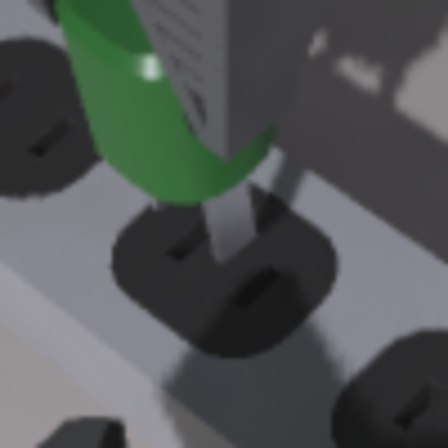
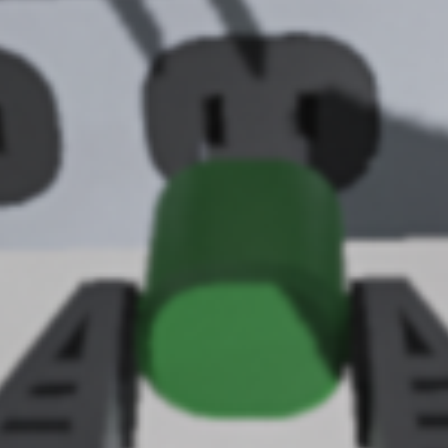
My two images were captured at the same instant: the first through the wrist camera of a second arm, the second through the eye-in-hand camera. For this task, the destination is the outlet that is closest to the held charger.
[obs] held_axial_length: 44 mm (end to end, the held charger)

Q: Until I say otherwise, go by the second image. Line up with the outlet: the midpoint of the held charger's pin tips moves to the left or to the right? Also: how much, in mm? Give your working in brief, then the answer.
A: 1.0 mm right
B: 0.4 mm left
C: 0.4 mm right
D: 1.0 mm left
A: Tip at (249, 156), outlet at (260, 119)
Gap along the axis ≈ 9.0 mm
Pushed straight in, it lands at (252, 122)
Its miss has a component of 7.7 px to the left
Scale that way ≈ 7.54 px/mm
Offset = 7.7 / 7.54 = 1.0 mm
Final answer: A
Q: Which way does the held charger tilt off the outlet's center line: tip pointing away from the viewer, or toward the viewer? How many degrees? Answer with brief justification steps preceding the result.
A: Tip at (249, 156)
30 mm back along its center line: (245, 280)
If it were straight, that would be at (239, 292)
The difference has a component of 12.7 px toward the viewer
At about 7.31 px/mm, that's 12.7 / 7.31 = 1.7 mm
Its rear end leans asin(1.7 / 30) = 3° that way, so its tip points away from the viewer
Final answer: 3° away
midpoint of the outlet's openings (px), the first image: (223, 261)
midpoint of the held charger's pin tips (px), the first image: (204, 222)
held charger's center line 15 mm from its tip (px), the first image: (189, 153)
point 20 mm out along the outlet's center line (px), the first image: (196, 176)
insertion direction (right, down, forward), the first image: [0.06, 0.52, 0.85]
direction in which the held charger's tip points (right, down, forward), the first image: [0.01, 0.54, 0.84]
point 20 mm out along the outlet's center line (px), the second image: (254, 199)
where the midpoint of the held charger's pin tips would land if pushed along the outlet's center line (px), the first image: (216, 259)
